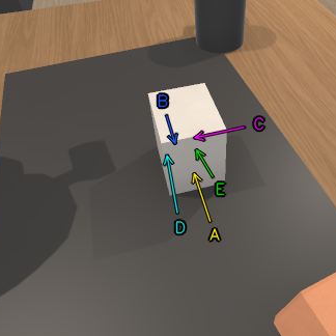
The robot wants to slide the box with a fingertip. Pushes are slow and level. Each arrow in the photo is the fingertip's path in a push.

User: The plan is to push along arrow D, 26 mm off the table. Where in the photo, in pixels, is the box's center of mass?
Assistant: [187, 139]

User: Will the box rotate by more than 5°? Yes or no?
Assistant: Yes
